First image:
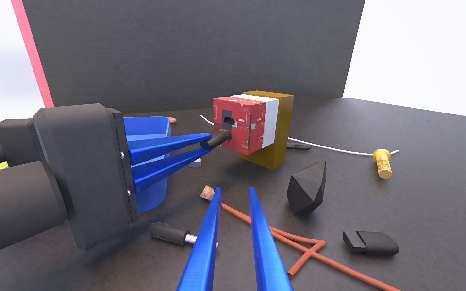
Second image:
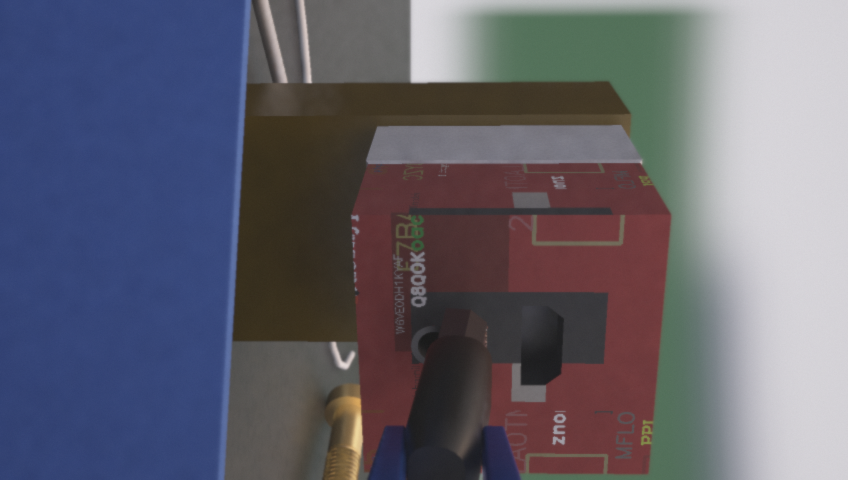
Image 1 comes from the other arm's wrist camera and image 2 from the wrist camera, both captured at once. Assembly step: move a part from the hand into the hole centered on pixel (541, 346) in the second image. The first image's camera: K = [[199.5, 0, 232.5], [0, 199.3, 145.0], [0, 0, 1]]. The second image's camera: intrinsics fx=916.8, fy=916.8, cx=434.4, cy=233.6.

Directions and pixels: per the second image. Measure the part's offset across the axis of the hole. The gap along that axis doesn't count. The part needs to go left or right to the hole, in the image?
Right
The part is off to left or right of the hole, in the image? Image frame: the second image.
Left
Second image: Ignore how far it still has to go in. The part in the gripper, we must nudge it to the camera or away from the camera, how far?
Away from the camera, 3.6 mm.
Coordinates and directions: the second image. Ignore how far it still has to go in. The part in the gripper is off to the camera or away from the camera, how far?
To the camera, 3.6 mm.
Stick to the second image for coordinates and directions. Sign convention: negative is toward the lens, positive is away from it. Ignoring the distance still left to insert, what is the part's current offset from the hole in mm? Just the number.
-3.6
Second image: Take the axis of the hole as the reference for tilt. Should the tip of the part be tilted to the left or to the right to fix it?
The tip should be tilted to the left.
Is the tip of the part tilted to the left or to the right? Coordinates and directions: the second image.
The tip is tilted to the right.
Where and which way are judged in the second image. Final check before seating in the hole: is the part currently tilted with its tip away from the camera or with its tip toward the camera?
It is tilted with its tip 5.0° toward the camera.
